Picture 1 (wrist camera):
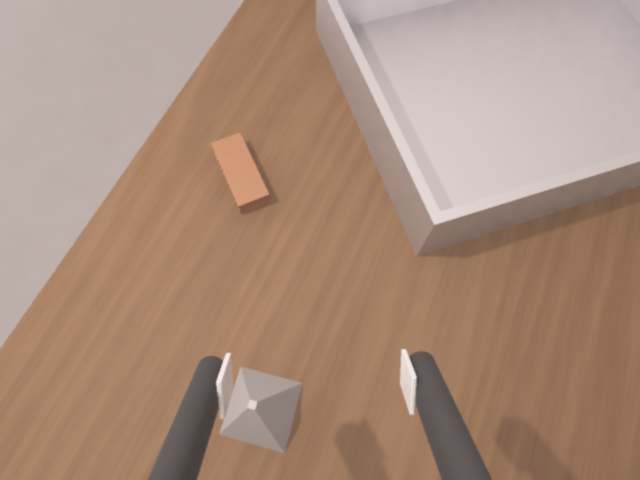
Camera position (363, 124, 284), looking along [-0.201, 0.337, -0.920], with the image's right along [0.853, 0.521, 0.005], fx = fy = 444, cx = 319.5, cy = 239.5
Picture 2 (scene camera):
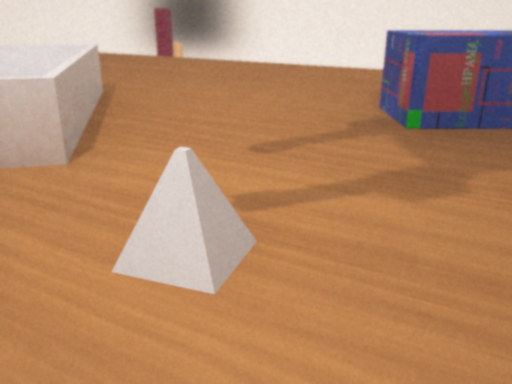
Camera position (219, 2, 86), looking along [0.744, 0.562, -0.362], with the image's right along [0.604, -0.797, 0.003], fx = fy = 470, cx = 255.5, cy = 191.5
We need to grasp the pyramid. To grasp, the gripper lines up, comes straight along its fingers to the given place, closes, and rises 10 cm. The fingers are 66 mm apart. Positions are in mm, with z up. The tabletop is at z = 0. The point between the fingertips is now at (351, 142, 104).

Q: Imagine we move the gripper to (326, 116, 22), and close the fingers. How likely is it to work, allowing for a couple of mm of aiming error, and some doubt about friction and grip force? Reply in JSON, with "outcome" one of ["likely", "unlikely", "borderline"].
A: {"outcome": "likely"}

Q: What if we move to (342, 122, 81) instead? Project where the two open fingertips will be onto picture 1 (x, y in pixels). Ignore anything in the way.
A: (196, 407) and (350, 403)
